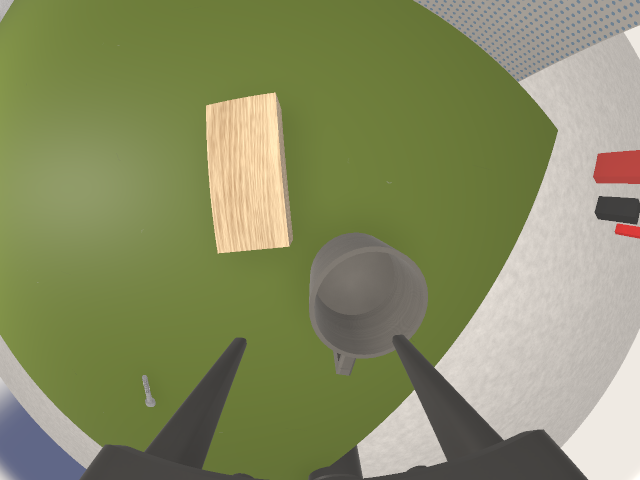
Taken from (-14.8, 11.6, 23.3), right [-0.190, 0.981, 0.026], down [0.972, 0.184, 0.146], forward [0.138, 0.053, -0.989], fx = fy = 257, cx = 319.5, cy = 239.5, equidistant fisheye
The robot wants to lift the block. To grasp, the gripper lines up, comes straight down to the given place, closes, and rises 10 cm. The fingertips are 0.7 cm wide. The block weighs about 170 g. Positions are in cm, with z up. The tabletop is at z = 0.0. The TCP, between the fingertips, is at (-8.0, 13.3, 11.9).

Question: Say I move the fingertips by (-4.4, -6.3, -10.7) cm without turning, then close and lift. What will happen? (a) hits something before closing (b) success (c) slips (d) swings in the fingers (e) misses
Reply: b

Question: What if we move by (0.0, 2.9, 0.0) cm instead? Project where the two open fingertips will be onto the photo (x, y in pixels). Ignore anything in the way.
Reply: (301, 352) and (438, 342)

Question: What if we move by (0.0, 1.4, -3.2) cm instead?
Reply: (280, 320) and (398, 316)

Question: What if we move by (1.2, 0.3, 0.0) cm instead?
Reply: (250, 360) and (391, 357)

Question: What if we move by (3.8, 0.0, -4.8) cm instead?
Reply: (257, 350) and (359, 350)
